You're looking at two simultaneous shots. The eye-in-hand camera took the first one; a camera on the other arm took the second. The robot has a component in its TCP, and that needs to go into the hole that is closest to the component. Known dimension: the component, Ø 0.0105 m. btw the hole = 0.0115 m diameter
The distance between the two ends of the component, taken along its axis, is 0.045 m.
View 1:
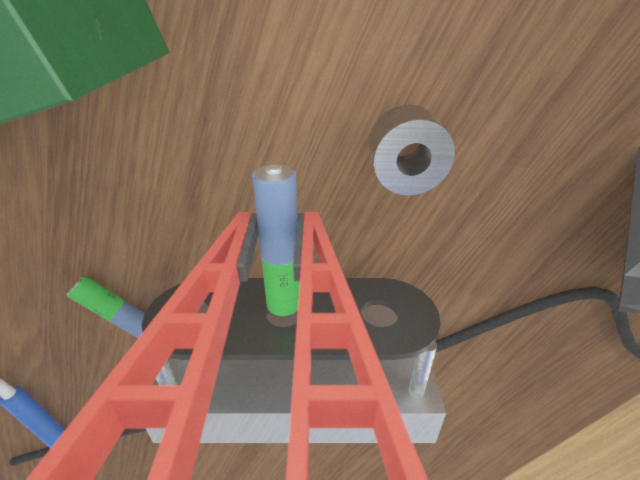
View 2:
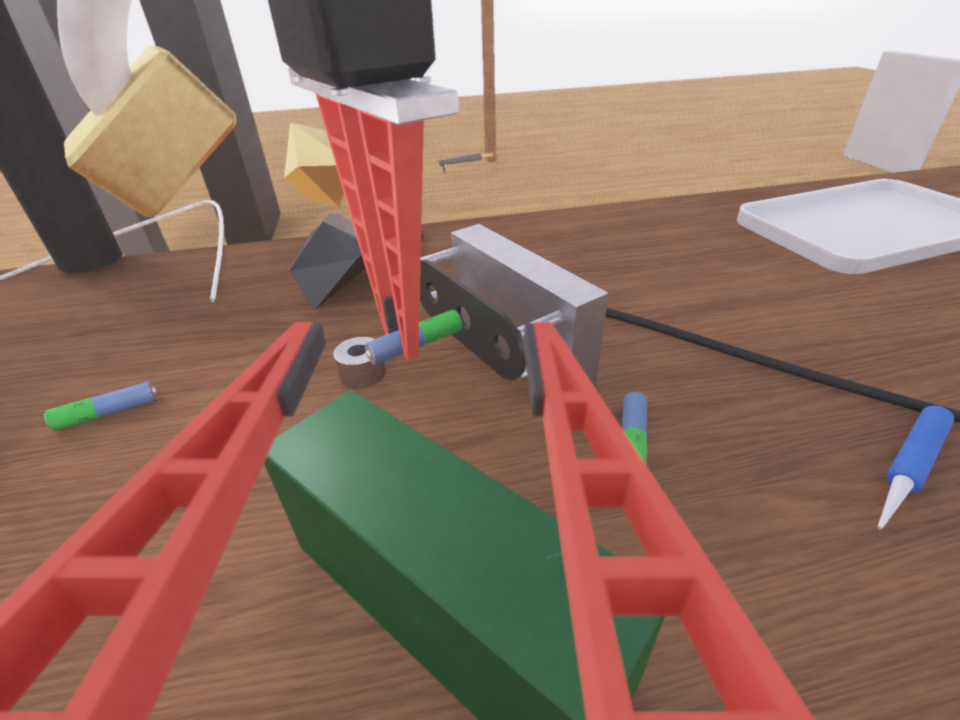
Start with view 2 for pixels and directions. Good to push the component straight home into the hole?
Yes. It's lined up and straight, so push it straight in.
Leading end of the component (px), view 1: (284, 304)
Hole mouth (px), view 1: (284, 312)
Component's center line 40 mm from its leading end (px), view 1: (275, 187)
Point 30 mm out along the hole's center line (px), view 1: (278, 233)
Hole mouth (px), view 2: (463, 317)
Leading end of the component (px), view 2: (456, 320)
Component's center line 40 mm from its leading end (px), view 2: (378, 351)
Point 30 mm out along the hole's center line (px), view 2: (406, 339)
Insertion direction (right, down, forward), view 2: [0.82, -0.37, 0.43]
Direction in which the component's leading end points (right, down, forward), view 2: [0.82, -0.37, 0.43]
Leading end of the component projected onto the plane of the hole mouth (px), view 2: (463, 317)
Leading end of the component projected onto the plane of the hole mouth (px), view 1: (284, 312)
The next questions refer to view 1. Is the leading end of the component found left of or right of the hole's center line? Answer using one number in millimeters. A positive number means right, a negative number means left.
0.0
